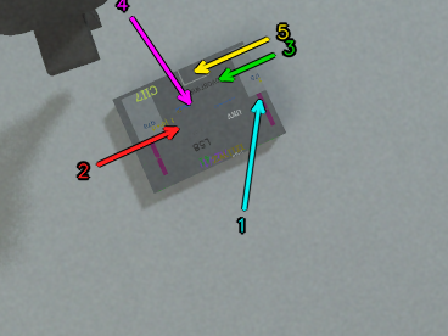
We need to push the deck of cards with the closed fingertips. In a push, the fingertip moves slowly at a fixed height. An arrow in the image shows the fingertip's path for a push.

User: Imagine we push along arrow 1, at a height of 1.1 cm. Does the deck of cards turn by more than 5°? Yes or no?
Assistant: Yes

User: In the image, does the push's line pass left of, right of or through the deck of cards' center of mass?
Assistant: Right of it

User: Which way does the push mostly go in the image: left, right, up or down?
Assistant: up

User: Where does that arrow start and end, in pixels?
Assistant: From (244, 208) to (259, 101)
